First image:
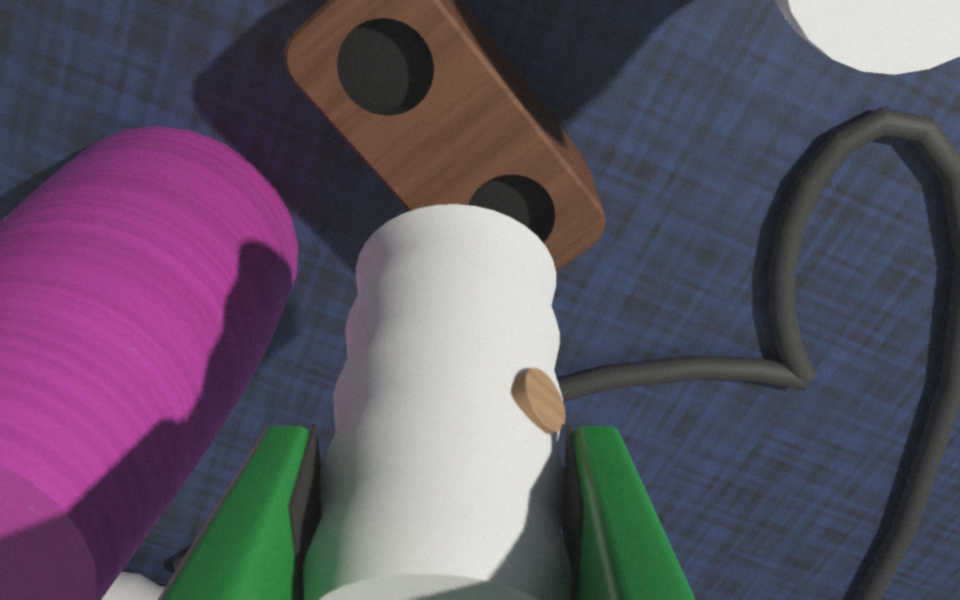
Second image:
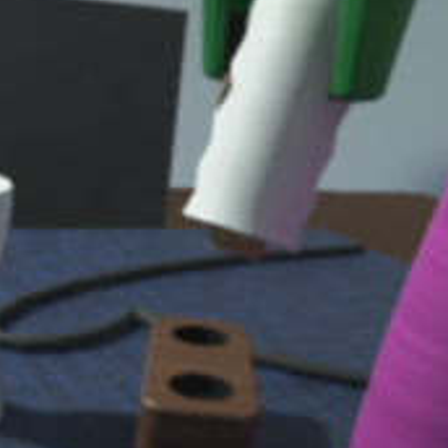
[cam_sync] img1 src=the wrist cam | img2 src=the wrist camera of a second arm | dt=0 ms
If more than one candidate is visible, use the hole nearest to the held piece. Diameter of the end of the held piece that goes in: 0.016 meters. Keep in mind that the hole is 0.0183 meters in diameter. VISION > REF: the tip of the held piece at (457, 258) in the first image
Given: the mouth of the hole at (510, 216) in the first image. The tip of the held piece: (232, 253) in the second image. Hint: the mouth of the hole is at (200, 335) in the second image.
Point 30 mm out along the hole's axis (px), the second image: (214, 239)
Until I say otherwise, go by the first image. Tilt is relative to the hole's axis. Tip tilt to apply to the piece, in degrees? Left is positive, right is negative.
+2°
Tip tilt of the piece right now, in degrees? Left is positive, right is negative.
-2°
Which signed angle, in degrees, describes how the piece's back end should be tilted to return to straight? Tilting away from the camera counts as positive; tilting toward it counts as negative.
-18°
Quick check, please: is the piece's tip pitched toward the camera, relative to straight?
Yes
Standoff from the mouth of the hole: 29.0 mm
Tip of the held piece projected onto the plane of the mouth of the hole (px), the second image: (217, 349)
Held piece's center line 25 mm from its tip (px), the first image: (450, 370)
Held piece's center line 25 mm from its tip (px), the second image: (264, 163)
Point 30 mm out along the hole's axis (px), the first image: (516, 283)
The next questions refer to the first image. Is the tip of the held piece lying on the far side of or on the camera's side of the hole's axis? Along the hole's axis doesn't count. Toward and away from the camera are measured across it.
Camera's side
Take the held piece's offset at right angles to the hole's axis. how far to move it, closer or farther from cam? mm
farther, 4.6 mm
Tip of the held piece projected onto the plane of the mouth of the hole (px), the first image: (460, 196)
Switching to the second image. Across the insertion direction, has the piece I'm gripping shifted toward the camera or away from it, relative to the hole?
It has shifted toward the camera.
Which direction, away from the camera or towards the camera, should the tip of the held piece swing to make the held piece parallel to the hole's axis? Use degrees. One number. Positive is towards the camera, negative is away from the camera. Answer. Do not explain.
-14
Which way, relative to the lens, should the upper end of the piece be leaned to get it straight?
Toward the lens
